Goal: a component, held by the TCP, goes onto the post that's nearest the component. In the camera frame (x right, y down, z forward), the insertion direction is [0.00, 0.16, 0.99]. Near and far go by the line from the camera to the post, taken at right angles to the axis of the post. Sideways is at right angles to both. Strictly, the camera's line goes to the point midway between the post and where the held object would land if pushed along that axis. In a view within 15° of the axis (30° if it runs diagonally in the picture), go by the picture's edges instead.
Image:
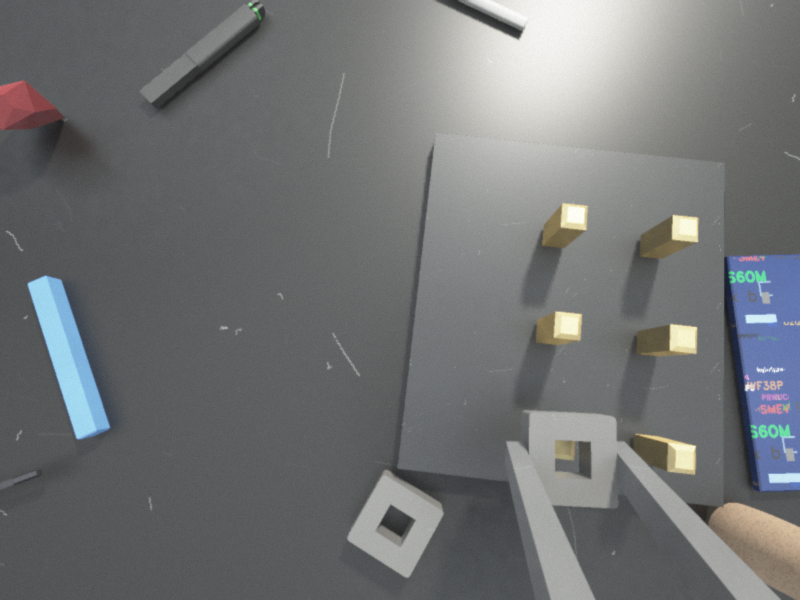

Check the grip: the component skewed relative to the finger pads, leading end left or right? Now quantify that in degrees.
0°

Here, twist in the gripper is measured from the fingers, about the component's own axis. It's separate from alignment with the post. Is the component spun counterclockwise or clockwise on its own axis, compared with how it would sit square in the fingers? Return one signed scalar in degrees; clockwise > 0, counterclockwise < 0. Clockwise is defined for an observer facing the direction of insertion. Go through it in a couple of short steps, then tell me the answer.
Across its leading end, its midline runs from (561, 411) to (562, 497)
Square in the fingers, that would run from (559, 411) to (564, 497)
So it's rolled about 3° clockwise
So: 3

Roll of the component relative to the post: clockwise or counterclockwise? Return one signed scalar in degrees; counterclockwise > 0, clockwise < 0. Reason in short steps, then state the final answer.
Across its leading end, its midline runs from (561, 411) to (562, 497)
Matched to the post, that would run from (564, 412) to (559, 497)
So it's rolled about 4° counterclockwise
So: 4

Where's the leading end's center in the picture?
(561, 453)

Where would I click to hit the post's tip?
(562, 445)

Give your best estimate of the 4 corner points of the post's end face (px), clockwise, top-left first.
(554, 435), (571, 437), (570, 455), (553, 453)

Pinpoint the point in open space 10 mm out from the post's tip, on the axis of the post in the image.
(572, 450)

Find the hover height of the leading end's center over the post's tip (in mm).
0.9 mm

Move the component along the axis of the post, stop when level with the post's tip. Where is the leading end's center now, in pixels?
(561, 453)
